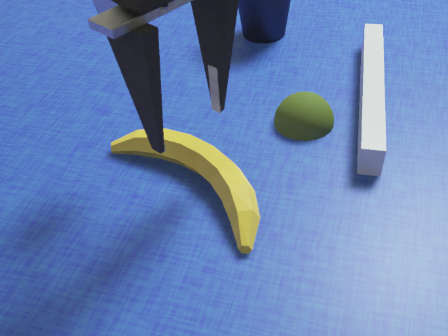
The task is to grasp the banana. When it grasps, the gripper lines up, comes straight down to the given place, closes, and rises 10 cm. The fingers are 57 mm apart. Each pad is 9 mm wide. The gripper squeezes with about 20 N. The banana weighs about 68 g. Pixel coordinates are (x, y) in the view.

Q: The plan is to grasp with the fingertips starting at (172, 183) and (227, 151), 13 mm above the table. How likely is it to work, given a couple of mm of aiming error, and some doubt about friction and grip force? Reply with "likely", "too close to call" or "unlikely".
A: too close to call
